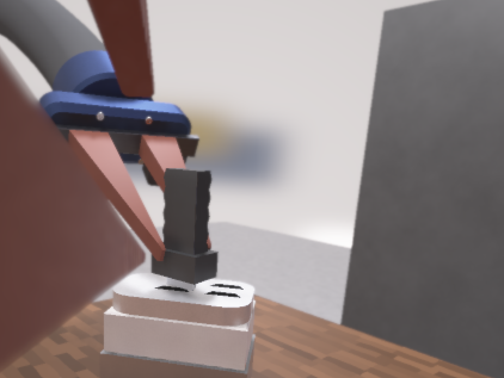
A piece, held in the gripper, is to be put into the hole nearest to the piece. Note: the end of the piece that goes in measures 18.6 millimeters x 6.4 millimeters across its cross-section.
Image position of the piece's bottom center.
[183, 286]

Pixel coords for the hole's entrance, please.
[172, 288]

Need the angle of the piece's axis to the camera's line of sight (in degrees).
72.5°

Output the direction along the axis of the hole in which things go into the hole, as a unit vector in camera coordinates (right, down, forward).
[-0.05, 0.97, 0.25]

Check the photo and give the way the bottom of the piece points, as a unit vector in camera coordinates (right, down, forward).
[-0.05, 0.96, 0.26]

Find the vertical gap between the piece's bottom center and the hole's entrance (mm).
1.9 mm

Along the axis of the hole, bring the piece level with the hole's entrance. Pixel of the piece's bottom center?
[183, 289]

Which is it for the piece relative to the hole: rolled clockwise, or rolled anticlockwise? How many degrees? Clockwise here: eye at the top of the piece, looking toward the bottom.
Clockwise, 26.0°

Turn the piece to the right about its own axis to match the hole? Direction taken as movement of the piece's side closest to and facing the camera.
Yes
